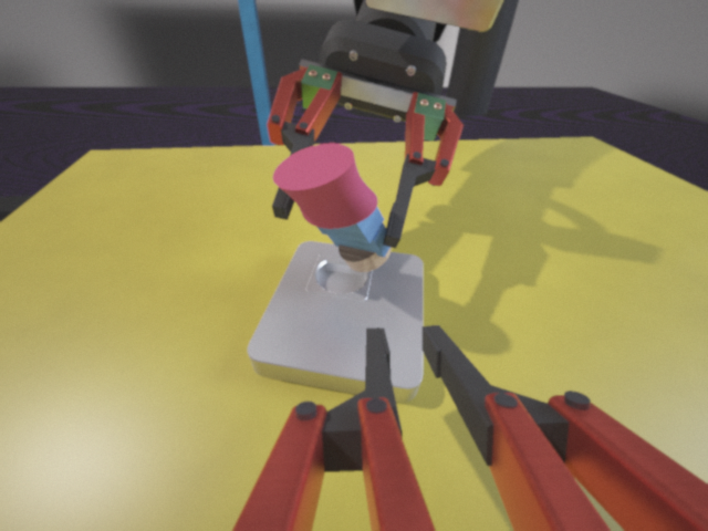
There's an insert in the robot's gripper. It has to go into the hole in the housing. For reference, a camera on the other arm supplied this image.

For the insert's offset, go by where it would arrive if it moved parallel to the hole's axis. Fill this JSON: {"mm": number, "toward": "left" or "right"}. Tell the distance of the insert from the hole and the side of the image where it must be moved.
{"mm": 15.5, "toward": "left"}
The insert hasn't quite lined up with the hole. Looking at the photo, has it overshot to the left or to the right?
It has overshot to the right.
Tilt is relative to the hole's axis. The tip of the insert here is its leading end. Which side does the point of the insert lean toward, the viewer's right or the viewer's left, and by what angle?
The viewer's right, 27°
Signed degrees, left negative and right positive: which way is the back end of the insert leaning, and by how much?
-27°
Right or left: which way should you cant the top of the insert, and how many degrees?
Right, 27 degrees
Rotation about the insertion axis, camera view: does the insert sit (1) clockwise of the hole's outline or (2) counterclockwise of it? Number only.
1
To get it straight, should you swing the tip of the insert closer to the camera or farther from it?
closer
